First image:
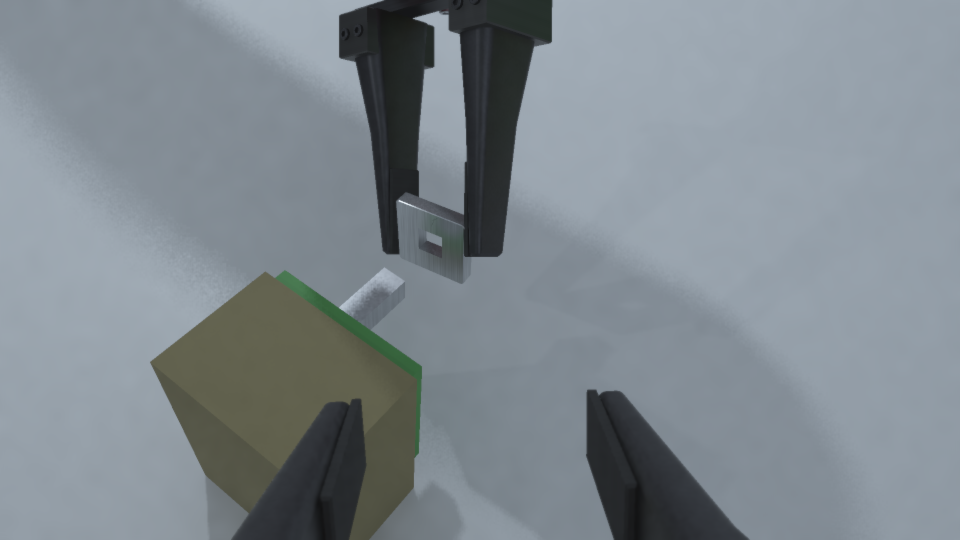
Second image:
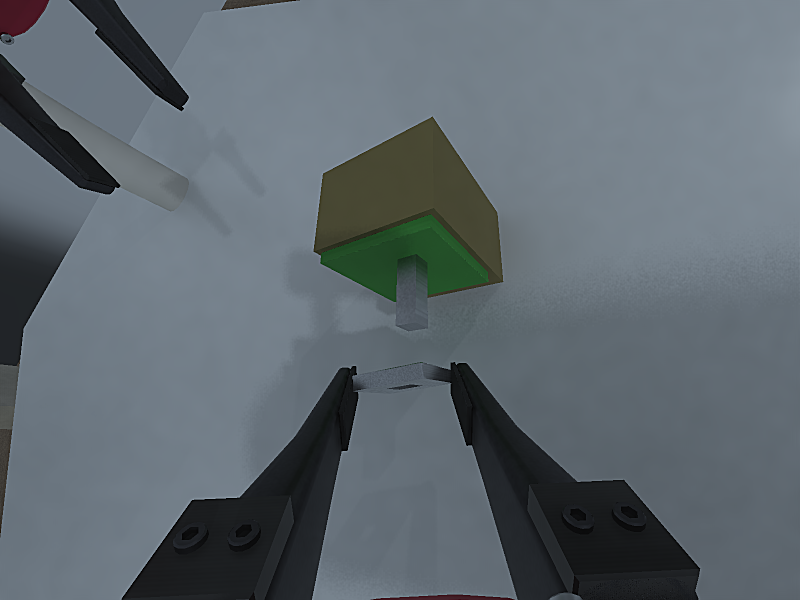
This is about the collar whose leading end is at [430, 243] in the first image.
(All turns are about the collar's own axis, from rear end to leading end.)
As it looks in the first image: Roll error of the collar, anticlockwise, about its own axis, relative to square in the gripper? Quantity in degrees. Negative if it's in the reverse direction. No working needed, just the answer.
-27
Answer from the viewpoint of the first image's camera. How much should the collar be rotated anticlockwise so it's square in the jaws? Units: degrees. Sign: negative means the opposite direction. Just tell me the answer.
27
